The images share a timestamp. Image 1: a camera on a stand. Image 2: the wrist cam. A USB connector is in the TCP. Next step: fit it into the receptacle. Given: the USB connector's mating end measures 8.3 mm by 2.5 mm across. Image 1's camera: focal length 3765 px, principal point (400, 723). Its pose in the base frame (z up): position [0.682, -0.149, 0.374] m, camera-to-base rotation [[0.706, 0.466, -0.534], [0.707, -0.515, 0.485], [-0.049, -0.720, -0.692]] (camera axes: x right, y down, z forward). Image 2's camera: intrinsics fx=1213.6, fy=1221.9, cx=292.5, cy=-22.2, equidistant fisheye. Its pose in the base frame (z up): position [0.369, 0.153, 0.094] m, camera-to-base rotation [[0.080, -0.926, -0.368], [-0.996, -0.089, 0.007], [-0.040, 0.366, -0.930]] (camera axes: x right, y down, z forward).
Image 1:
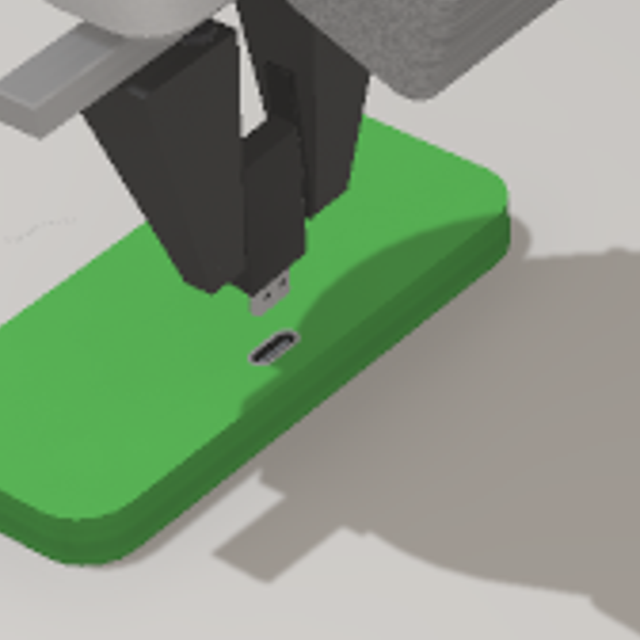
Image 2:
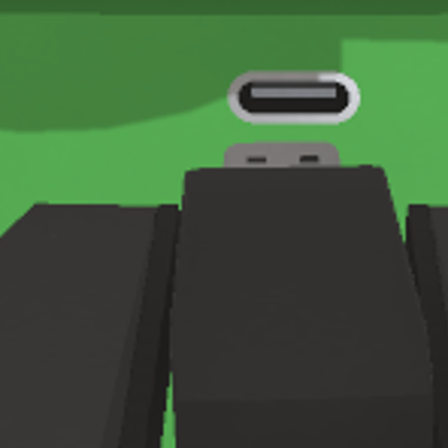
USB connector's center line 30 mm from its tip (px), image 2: (301, 403)
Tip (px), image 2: (281, 156)
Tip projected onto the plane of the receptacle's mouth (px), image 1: (274, 345)
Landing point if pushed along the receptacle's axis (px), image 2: (286, 101)
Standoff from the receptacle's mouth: 0.86 cm
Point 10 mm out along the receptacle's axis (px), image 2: (288, 162)
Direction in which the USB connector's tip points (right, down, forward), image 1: [0.03, 0.63, 0.78]
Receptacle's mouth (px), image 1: (273, 347)
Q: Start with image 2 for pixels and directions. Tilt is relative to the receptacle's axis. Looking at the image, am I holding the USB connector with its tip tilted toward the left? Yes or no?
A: Yes
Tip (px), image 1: (270, 301)
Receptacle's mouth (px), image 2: (293, 97)
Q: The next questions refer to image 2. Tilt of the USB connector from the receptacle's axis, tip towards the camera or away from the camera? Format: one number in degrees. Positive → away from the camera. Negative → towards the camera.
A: +6
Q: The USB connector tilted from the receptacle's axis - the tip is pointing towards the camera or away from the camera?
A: Away
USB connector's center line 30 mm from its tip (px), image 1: (259, 157)
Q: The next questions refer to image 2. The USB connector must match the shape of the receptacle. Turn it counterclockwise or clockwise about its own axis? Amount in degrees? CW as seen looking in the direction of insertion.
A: Counterclockwise, 1°
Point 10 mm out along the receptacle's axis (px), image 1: (268, 296)
